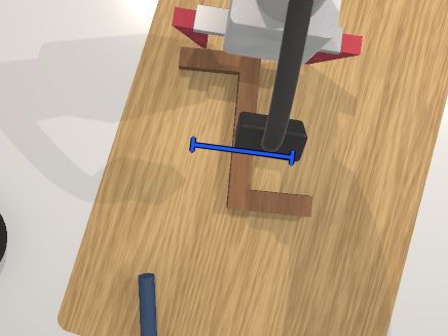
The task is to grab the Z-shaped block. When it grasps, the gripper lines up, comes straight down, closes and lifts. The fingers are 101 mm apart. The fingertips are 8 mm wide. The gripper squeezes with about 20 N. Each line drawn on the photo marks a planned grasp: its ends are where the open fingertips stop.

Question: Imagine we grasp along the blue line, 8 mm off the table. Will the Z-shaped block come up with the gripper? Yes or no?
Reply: Yes
